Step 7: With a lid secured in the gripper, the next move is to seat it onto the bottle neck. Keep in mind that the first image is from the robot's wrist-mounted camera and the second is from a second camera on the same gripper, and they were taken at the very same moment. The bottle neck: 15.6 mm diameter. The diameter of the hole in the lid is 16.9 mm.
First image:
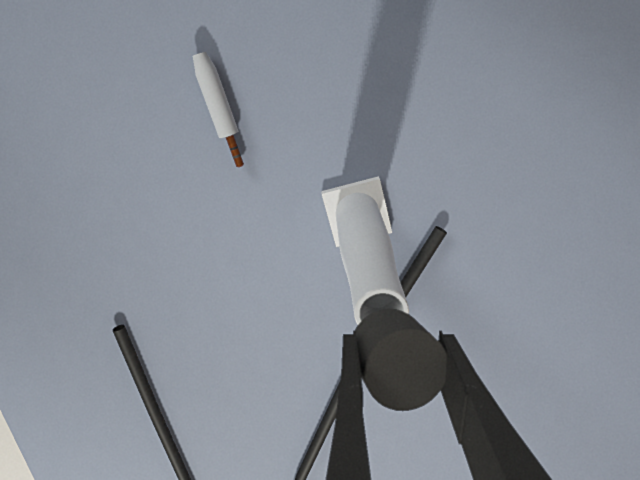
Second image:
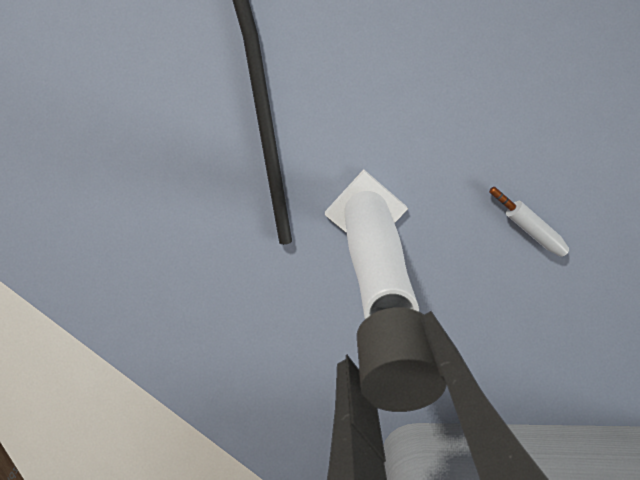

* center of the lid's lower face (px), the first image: [387, 345]
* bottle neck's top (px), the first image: [381, 312]
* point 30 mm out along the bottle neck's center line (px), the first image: [397, 378]
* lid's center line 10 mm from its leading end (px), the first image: [398, 359]
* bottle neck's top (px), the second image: [391, 313]
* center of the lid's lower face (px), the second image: [394, 334]
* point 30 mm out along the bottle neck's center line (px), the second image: [408, 380]
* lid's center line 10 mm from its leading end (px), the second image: [399, 364]
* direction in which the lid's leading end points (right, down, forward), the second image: [0.00, -0.61, 0.79]
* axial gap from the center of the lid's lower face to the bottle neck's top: 13.3 mm
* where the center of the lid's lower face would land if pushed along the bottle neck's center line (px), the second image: [388, 308]
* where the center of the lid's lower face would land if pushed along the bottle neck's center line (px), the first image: [380, 318]
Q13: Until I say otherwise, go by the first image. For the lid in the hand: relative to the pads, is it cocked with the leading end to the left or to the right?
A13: left
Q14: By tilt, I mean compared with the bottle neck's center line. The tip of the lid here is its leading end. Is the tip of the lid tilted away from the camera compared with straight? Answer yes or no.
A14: yes
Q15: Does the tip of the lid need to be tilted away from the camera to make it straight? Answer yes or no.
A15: no
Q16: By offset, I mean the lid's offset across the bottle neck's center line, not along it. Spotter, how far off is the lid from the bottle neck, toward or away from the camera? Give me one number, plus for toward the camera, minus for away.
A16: -1.8 mm
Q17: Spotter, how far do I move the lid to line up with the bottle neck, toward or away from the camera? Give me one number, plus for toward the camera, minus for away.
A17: +1.8 mm
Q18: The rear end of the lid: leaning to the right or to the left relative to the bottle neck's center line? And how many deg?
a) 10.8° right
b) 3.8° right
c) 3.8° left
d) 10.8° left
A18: a
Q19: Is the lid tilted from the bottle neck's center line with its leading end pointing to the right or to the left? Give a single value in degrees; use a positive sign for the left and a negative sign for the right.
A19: 10.8
